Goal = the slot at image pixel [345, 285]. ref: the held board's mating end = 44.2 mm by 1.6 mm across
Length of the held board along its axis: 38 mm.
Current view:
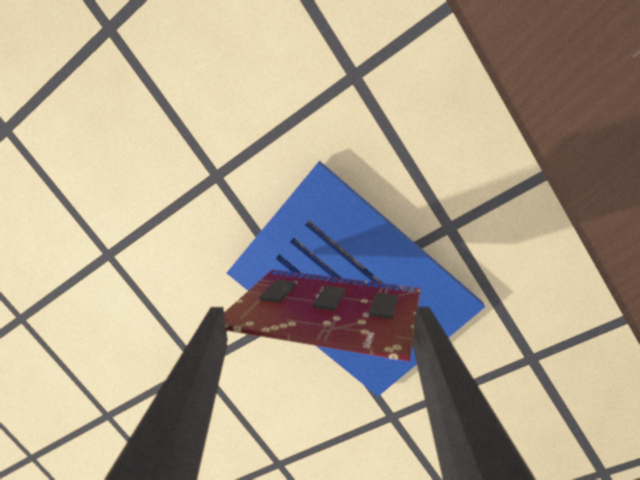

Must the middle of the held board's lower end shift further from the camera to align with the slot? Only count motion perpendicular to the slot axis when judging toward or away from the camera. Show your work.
Leading end at (343, 280), slot at (345, 285)
Gap along the axis ≈ 9.9 mm
Pushed straight in, it lands at (347, 267)
Its miss has a component of 17.5 px nearer to the camera
Scale that way ≈ 2.88 px/mm
Offset = 17.5 / 2.88 = 6.1 mm
Final answer: Yes
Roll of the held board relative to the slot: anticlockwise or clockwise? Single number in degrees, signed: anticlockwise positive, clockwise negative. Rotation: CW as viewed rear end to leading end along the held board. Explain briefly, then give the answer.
Across its leading end, its midline runs from (273, 271) to (419, 290)
Matched to the slot, that would run from (288, 230) to (398, 331)
So it's rolled about 39° anticlockwise
Final answer: 39
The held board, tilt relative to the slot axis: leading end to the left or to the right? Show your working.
Leading end at (343, 280)
30 mm back along its center line: (315, 325)
If it were straight, that would be at (327, 335)
The difference has a component of 14.5 px to the left
At about 4.36 px/mm, that's 14.5 / 4.36 = 3.3 mm
Its rear end leans asin(3.3 / 30) = 6° that way, so its leading end points to the right
Final answer: Right
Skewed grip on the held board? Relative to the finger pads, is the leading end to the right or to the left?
Right
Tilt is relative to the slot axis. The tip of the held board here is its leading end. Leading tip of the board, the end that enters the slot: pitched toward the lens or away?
Away
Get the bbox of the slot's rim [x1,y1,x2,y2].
[289, 237, 400, 331]
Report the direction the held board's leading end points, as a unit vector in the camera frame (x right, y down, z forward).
[0.26, -0.26, 0.93]
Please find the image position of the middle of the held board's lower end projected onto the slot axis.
(342, 299)
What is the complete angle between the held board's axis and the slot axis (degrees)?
7°
